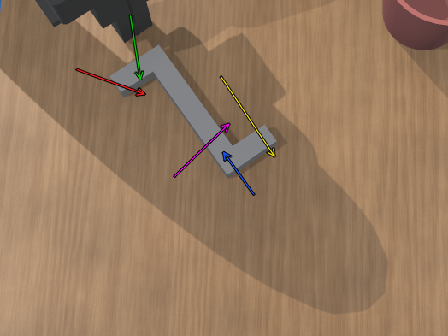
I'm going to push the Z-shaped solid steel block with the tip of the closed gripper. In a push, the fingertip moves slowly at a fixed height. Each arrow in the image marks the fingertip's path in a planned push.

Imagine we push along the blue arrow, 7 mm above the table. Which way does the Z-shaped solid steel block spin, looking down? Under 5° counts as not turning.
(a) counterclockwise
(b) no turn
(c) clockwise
b
